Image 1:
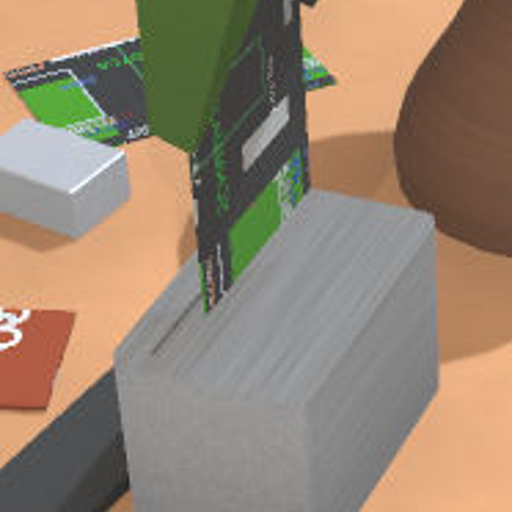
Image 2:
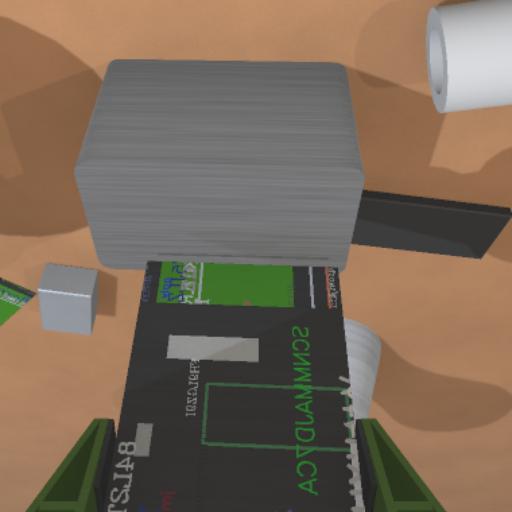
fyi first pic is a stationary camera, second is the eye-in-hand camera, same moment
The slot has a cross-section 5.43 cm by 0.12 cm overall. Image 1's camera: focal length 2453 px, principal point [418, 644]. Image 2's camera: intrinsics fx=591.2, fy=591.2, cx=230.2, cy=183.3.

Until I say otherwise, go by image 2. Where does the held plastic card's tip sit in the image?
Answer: [242, 264]
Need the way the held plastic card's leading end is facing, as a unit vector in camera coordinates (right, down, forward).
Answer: [0.04, -0.71, 0.70]
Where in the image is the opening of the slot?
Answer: [242, 256]
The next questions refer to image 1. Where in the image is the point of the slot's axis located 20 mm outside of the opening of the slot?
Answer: [197, 215]
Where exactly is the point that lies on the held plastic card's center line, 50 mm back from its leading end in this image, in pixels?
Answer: [243, 52]
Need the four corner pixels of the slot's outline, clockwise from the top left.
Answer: [250, 228], [255, 229], [156, 352], [152, 351]
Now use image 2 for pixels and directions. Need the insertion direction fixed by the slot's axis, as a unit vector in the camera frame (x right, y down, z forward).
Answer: [0.04, -0.72, 0.70]
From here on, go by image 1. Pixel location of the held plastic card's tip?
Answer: [259, 249]
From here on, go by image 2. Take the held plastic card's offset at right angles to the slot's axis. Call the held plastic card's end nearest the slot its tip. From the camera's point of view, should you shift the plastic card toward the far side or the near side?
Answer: The far side
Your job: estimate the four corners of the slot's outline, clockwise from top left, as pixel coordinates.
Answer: [161, 253], [325, 257], [324, 259], [161, 255]
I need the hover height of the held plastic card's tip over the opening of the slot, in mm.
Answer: 14 mm
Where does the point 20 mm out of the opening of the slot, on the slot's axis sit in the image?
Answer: [240, 310]
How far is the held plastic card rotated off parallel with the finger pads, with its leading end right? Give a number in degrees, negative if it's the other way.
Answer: 2
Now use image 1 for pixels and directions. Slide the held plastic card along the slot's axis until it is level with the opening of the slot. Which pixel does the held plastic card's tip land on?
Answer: [263, 302]
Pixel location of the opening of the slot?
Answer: [205, 288]
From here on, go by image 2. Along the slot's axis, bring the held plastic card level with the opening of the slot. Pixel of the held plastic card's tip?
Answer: [243, 225]
